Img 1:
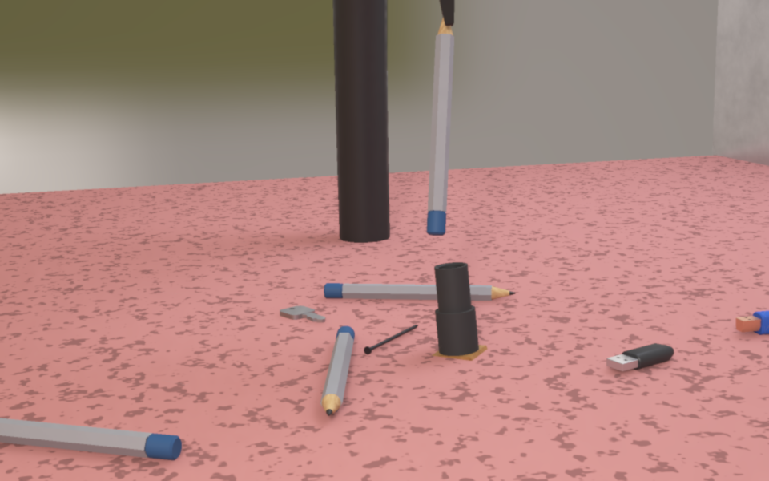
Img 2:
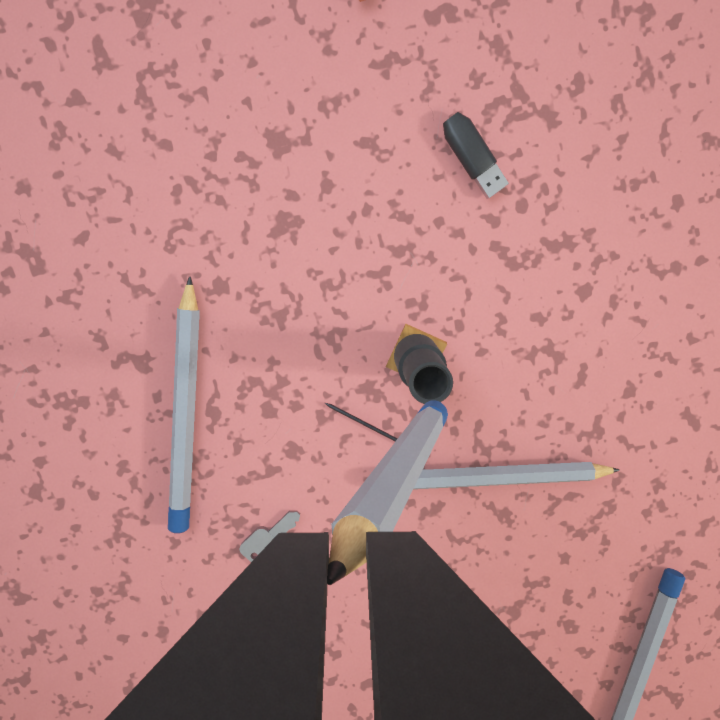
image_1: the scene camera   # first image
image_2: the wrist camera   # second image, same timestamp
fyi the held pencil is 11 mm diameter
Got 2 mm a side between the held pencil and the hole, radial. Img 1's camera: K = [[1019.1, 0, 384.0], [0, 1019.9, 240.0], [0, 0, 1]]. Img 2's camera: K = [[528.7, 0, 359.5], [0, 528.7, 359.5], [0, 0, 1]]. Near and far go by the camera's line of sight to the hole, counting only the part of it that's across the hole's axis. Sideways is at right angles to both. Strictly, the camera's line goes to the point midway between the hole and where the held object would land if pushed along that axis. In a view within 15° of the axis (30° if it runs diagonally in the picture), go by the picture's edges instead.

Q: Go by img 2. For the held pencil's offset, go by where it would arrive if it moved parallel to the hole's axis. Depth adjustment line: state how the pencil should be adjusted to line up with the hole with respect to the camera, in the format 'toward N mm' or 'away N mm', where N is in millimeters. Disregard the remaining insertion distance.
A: toward 6 mm
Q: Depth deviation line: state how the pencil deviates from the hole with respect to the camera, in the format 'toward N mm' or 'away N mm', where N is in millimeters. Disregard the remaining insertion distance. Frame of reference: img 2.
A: away 6 mm
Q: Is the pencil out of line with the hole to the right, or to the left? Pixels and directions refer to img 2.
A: left
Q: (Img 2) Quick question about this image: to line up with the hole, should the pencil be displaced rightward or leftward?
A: It should be displaced rightward.
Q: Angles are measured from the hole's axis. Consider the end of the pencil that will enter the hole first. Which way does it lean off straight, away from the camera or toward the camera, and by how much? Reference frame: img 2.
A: Away from the camera, 15°
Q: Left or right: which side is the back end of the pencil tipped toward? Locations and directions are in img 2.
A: Left
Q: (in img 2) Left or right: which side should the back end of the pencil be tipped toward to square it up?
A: Right
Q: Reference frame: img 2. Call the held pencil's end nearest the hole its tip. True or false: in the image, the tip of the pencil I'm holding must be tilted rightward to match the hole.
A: False
